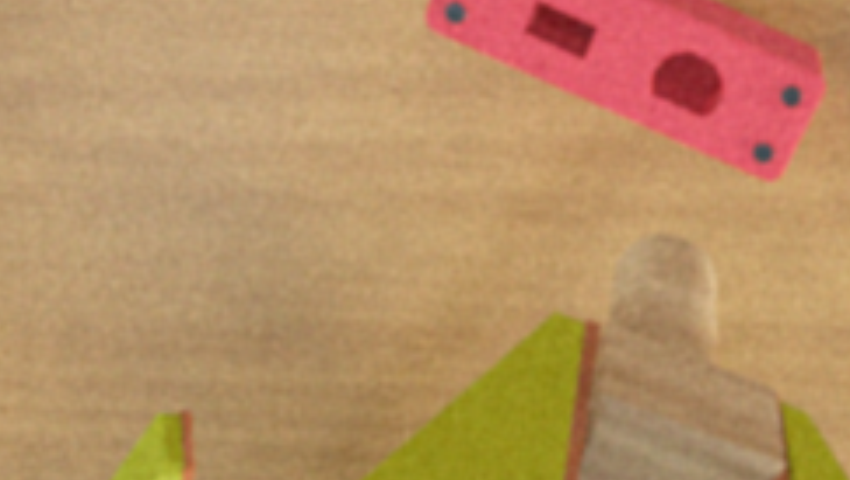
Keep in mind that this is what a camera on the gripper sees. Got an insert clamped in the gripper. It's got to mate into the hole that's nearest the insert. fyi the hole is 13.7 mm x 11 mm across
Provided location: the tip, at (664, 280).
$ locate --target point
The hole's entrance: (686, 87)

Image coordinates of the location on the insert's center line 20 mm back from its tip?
(659, 358)
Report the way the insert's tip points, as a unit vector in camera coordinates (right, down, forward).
[-0.01, -0.41, 0.91]
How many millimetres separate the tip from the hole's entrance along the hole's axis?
Can't tell exactly at this size: roughly 81 to 106 mm. A closer look would help.
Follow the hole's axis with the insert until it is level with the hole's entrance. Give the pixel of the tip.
(700, 93)
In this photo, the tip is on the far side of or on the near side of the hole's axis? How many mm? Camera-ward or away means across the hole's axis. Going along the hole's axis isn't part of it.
1 mm to the far side
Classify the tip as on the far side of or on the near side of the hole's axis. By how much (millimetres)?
1 mm to the far side
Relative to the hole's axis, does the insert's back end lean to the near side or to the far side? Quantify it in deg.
1° to the far side
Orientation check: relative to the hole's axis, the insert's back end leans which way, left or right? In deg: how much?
3° right
